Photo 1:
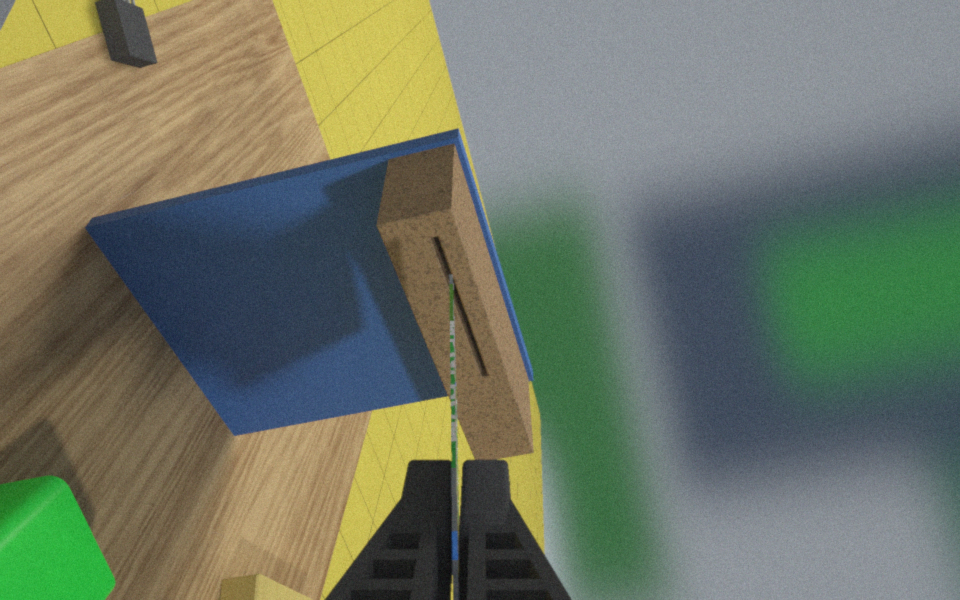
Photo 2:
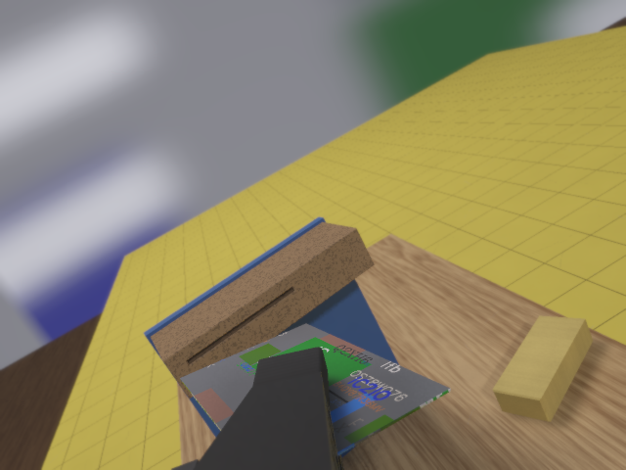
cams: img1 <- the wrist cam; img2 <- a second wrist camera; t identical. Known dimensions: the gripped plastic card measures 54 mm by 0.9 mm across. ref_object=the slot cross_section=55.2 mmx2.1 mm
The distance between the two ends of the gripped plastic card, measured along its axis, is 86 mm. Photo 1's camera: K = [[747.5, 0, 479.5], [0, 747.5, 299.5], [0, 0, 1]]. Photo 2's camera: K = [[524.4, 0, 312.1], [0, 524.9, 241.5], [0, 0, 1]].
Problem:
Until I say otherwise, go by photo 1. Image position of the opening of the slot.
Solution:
[461, 313]
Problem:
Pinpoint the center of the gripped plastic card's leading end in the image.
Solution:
[453, 351]
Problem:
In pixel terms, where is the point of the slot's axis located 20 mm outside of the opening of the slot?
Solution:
[460, 360]
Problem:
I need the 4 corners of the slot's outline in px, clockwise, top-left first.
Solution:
[430, 239], [438, 238], [487, 375], [481, 377]
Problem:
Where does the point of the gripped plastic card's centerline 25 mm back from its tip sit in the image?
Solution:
[454, 427]
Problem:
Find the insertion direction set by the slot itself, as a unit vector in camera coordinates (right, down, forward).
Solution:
[0.00, -0.63, 0.77]
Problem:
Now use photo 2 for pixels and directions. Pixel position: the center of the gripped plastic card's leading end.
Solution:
[246, 350]
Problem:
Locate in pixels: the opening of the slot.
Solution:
[243, 324]
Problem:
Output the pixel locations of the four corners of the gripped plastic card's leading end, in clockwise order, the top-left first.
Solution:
[183, 376], [303, 324], [303, 326], [184, 378]
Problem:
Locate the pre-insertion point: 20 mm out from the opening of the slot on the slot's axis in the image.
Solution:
[258, 337]
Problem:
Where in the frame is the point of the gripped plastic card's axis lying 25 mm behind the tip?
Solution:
[271, 367]
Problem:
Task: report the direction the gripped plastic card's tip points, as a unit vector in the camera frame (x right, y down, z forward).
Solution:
[-0.46, -0.06, 0.89]
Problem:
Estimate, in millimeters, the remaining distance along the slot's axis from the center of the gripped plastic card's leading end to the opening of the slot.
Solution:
23.7 mm
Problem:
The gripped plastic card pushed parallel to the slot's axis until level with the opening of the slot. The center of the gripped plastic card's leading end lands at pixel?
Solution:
[229, 333]
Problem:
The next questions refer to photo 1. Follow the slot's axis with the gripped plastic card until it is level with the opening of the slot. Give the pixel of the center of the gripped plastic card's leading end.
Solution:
[455, 295]
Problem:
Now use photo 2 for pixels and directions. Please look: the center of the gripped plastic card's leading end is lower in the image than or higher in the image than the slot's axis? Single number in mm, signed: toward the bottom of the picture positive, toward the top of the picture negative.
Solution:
+3.3
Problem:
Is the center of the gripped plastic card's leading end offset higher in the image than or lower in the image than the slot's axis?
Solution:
lower
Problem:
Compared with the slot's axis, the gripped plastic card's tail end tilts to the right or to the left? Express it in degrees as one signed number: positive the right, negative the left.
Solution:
+2
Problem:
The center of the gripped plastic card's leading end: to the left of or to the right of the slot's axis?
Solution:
left
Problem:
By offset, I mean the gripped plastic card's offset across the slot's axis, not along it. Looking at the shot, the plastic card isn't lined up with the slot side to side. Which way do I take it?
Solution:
Right
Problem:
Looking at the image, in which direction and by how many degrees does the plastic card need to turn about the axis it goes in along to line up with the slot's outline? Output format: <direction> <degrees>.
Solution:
counterclockwise 15
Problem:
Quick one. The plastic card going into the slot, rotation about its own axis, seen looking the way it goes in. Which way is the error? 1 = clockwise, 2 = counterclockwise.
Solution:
1
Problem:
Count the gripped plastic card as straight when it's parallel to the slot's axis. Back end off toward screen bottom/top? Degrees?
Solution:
Toward screen top, 3°
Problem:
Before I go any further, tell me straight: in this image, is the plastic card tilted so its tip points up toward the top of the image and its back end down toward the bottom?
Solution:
No
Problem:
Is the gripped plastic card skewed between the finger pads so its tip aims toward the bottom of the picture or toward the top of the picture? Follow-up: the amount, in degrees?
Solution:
2 degrees down
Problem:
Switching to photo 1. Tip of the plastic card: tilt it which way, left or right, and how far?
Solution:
2° to the right
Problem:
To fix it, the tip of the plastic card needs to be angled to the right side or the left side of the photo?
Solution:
It needs to be angled to the right side.
